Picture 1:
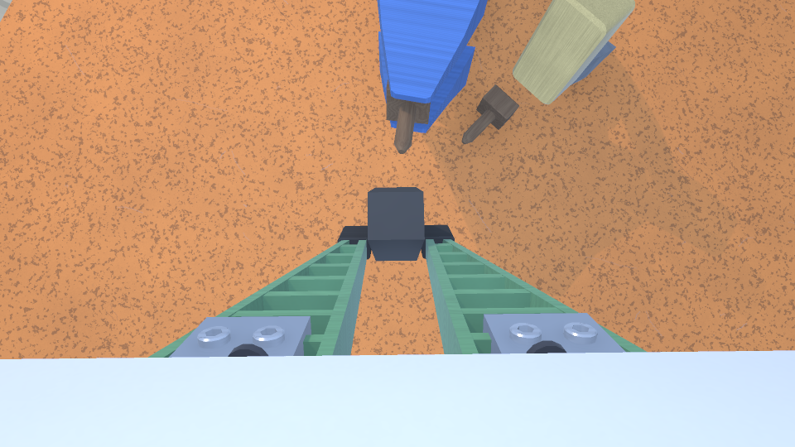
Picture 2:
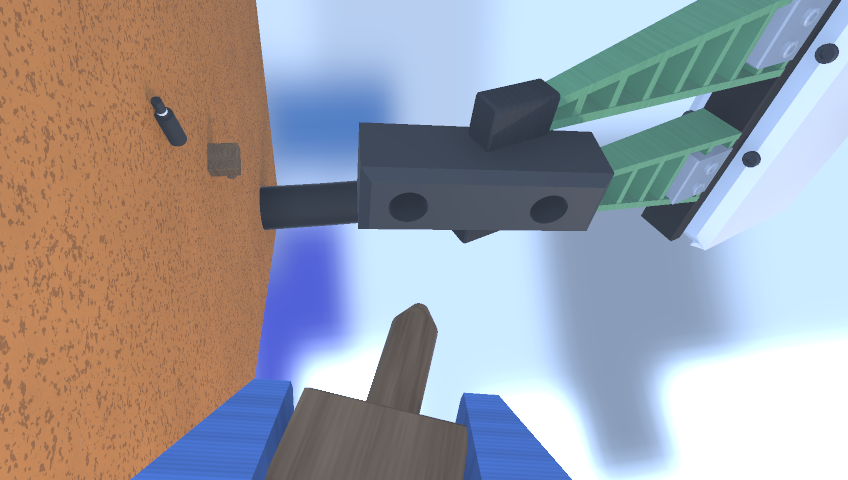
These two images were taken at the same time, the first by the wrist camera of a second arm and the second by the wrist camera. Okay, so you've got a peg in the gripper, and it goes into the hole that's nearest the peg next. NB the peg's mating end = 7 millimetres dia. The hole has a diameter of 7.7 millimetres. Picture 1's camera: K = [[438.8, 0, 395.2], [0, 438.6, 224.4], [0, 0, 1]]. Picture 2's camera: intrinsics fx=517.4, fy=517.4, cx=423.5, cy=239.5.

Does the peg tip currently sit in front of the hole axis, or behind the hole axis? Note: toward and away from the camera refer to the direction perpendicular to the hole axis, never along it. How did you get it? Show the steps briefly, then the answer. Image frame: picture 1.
Picture 1: tip at (401, 151), hole at (395, 215)
Picture 2: tip at (420, 309), hole at (408, 207)
Let g be the gap along the axis, d the offset away from picture 1's camera, and s the offset to the right in picture 1
s ≈ 2.6 mm
In picture 1 it looks 25.0 mm out along the axis: 0.98 g - 0.22 d = 25.0
In picture 2 it looks -0.1 mm across the axis (right is positive): -0.98 d + 0.19 s = -0.1
Solving: g = 25.6 mm, d = 0.6 mm
So: Behind
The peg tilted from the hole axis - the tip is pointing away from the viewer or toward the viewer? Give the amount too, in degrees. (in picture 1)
Toward, 18°
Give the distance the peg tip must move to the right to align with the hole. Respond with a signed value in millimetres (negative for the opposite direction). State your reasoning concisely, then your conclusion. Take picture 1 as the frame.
Tip at (401, 151), hole at (395, 215)
Gap along the axis ≈ 25.8 mm
Pushed straight in, it lands at (402, 216)
Its miss has a component of 6.7 px to the right
Scale that way ≈ 2.63 px/mm
Offset = 6.7 / 2.63 = 2.5 mm
So: -2.5
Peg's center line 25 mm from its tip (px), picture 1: (408, 105)
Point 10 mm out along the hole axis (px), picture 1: (395, 190)
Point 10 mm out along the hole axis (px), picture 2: (413, 245)
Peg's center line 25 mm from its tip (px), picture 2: (378, 459)
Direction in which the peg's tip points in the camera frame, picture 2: [0.19, -0.60, 0.78]
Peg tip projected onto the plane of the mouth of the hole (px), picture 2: (406, 197)
